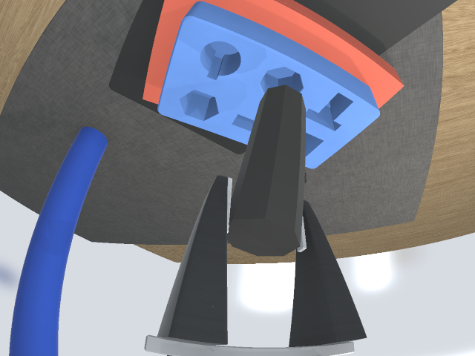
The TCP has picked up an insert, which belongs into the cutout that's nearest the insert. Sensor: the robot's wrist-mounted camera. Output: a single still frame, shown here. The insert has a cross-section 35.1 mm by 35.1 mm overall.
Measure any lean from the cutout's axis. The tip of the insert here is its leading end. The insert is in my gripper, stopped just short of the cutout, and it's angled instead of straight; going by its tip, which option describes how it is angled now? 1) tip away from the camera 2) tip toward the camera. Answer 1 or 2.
1
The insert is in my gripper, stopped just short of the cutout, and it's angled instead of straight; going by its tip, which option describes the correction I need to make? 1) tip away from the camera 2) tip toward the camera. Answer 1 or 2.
2
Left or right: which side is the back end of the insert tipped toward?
Left
